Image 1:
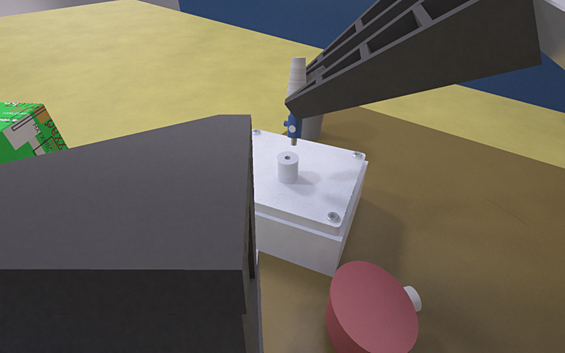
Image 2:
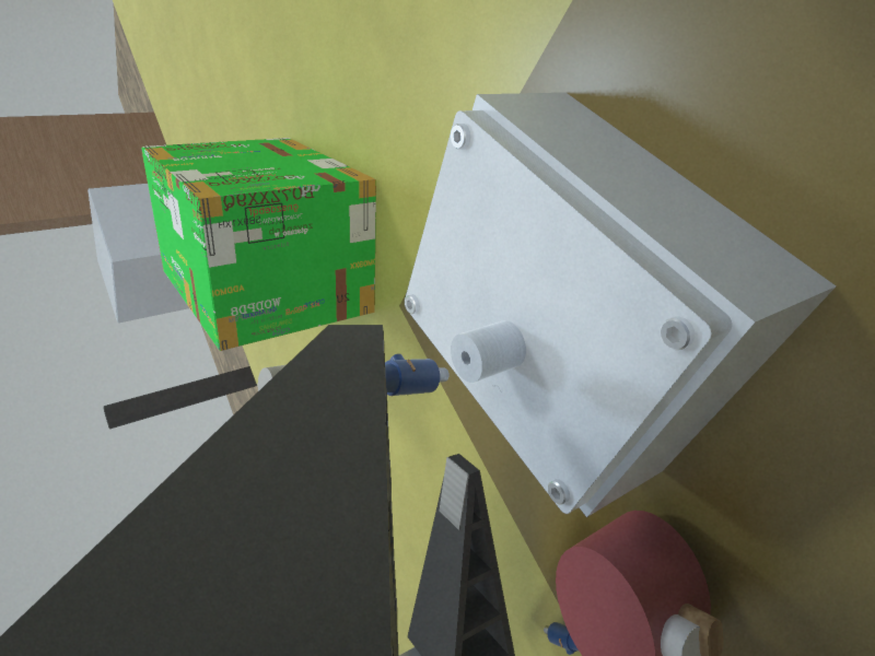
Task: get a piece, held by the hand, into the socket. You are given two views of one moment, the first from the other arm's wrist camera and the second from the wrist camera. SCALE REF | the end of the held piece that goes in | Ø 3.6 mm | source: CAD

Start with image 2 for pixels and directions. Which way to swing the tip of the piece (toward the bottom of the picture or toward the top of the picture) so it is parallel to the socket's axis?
up
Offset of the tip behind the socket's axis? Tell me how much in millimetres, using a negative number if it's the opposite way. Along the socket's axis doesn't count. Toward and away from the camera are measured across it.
-2.7
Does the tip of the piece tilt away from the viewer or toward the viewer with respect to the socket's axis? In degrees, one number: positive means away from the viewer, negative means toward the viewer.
11
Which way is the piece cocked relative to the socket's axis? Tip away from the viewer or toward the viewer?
away
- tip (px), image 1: [293, 144]
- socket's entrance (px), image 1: [287, 157]
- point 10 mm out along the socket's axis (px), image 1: [287, 143]
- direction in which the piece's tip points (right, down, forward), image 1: [-0.04, 0.91, 0.41]
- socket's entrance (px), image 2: [465, 358]
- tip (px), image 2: [444, 374]
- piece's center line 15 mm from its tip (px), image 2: [397, 377]
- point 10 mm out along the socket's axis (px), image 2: [435, 368]
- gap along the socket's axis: 9.6 mm
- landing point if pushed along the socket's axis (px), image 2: [473, 364]
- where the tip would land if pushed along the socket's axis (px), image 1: [293, 158]
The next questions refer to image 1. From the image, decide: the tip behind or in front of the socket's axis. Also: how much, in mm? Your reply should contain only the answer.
in front, 0.3 mm
